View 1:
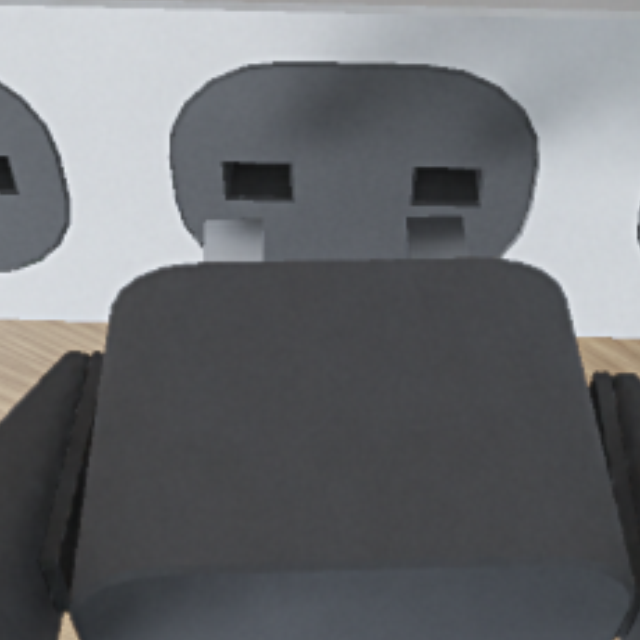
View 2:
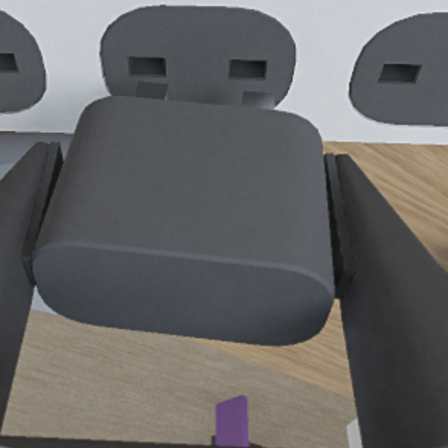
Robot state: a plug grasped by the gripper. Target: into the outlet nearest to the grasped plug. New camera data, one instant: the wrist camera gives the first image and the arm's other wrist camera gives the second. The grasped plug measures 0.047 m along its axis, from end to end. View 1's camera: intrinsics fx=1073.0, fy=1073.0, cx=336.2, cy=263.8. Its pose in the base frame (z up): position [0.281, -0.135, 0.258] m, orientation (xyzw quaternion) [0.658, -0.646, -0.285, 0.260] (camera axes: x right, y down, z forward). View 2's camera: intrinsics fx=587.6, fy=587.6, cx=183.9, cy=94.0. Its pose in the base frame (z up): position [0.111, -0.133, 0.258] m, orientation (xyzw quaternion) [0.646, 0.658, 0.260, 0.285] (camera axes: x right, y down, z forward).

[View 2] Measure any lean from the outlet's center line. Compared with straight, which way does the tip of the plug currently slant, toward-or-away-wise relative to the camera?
Away from the camera
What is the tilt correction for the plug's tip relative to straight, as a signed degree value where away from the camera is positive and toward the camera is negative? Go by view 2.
-3°
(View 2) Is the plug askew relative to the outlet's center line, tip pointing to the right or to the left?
right
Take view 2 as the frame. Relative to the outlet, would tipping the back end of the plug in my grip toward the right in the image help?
Yes
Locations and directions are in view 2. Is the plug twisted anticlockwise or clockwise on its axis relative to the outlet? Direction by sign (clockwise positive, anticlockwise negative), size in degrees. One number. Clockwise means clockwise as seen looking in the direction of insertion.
1
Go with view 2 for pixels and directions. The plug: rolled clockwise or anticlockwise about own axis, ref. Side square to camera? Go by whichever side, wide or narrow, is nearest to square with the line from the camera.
anticlockwise
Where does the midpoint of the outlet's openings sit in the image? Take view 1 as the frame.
(353, 184)
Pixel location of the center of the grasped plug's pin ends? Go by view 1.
(334, 227)
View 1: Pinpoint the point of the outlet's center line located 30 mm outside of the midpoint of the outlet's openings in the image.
(344, 388)
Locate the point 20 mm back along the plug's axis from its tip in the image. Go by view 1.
(340, 372)
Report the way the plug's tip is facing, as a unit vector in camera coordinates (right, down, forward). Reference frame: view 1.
[-0.04, -0.74, 0.67]
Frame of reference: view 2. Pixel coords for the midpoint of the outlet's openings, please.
(197, 68)
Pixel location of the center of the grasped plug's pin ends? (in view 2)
(205, 92)
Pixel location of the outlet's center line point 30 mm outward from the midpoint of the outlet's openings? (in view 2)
(193, 180)
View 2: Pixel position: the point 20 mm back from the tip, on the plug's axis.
(196, 165)
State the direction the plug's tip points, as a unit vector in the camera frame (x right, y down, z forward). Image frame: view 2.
[0.11, -0.67, 0.73]
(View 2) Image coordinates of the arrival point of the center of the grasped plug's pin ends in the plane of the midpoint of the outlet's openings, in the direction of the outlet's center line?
(205, 69)
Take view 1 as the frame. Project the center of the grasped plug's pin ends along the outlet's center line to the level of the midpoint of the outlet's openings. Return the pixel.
(336, 183)
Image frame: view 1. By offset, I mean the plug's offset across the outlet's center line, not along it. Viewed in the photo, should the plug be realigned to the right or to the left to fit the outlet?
Right
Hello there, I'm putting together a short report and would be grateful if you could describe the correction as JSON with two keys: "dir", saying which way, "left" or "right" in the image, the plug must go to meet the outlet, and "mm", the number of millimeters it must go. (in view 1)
{"dir": "right", "mm": 1.9}
